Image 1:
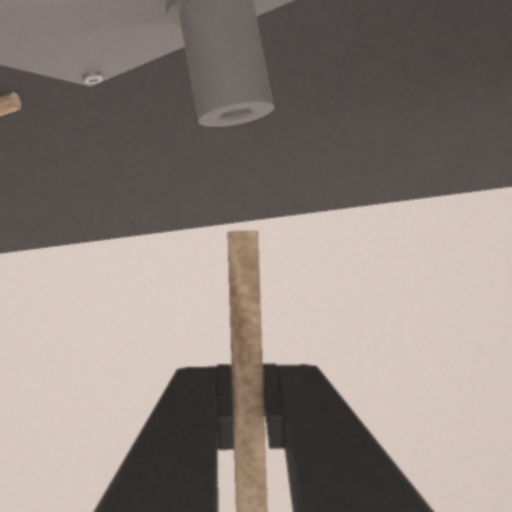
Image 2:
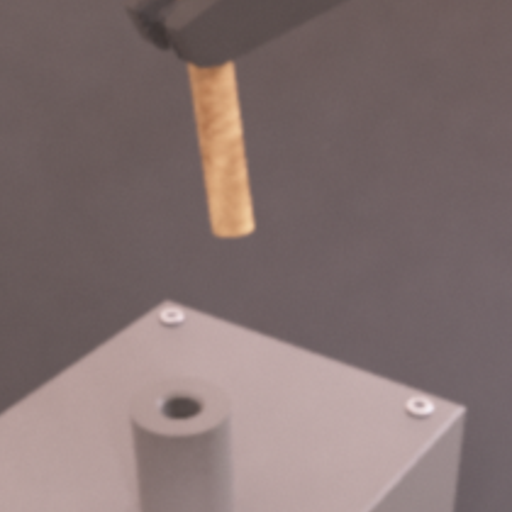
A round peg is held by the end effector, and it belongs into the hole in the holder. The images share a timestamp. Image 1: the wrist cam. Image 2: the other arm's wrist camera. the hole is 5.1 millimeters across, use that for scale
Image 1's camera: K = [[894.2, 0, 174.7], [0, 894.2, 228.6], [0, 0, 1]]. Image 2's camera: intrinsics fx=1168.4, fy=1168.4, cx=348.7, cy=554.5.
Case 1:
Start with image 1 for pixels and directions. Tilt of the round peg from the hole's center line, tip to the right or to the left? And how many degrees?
9° right
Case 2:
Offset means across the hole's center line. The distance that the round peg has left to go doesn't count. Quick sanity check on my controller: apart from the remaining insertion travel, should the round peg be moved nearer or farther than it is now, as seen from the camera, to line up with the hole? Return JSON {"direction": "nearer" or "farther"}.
{"direction": "farther"}
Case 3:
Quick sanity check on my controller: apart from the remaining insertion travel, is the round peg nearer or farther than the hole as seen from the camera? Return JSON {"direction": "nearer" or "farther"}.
{"direction": "nearer"}
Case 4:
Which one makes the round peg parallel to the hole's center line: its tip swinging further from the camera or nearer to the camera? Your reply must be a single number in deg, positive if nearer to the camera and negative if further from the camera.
-2
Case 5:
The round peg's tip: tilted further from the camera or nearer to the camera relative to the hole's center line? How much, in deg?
2° nearer
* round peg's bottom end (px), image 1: (242, 231)
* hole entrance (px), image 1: (236, 114)
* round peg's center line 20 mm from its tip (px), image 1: (247, 364)
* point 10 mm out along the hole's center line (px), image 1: (247, 172)
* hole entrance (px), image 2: (180, 405)
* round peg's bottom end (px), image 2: (233, 229)
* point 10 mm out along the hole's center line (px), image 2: (174, 336)
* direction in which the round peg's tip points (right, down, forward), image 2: [0.08, 0.81, 0.58]
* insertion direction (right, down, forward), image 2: [-0.03, 0.74, 0.67]
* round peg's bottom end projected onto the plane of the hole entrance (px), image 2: (238, 376)
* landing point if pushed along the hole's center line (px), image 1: (218, 102)
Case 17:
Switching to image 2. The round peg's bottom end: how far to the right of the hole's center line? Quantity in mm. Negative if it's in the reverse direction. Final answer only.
7.6
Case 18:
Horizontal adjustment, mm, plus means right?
-7.6 mm
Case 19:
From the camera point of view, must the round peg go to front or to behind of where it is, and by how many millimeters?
To front, 5.8 mm
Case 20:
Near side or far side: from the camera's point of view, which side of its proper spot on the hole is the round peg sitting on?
Far side
